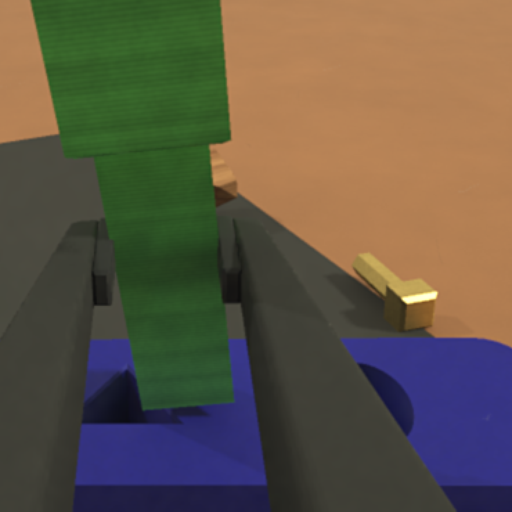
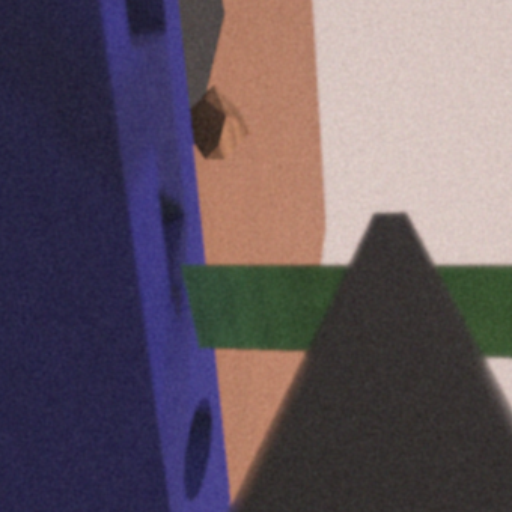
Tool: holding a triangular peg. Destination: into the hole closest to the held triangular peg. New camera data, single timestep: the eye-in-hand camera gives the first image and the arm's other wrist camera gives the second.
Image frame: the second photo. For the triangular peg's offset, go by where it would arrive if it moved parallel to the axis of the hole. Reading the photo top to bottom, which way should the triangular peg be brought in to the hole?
Toward the top

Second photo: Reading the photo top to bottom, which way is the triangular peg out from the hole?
Toward the bottom

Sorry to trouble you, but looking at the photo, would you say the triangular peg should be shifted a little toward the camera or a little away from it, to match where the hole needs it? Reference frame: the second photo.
toward

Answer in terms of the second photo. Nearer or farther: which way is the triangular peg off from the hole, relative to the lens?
Farther

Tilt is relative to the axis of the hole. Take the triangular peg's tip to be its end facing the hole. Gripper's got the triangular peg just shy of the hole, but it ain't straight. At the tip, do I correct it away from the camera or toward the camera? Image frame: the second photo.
Toward

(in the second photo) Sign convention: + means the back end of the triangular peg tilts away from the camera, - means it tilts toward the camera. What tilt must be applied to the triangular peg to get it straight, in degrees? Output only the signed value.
+16
